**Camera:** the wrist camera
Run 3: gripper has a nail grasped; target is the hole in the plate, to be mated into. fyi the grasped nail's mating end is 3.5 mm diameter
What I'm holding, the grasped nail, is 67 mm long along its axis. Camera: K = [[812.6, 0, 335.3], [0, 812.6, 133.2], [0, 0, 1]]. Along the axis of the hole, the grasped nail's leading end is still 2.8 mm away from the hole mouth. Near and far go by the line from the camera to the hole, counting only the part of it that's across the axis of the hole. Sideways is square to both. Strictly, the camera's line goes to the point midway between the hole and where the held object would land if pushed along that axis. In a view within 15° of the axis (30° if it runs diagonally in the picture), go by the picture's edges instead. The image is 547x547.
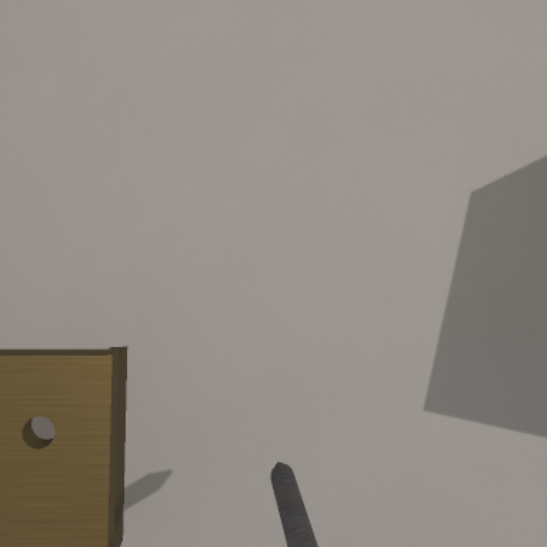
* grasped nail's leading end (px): [278, 463]
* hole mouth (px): [38, 432]
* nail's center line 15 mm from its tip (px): [289, 500]
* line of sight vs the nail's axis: 20 degrees
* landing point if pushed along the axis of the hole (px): [278, 457]
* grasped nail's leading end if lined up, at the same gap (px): [33, 438]

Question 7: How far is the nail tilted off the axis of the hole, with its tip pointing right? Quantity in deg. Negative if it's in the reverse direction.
-6

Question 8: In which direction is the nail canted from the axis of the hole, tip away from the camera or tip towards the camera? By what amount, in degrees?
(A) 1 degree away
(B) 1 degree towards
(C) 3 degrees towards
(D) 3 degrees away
D

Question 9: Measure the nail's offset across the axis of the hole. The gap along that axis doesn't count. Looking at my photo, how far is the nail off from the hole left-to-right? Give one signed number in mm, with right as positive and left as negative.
+36.3 mm

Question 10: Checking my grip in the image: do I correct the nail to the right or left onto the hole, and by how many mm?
Left, 36.3 mm
